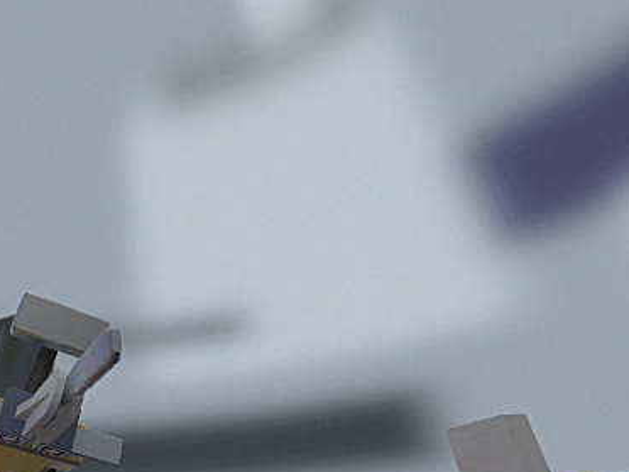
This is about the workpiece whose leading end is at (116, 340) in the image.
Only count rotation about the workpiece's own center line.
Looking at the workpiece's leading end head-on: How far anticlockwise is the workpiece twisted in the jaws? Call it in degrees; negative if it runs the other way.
+15
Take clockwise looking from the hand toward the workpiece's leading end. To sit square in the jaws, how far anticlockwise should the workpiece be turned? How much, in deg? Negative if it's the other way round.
+15
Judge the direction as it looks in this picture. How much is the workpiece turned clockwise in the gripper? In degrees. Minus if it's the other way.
-15
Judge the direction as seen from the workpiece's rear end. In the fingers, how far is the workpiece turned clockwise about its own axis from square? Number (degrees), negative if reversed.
+15
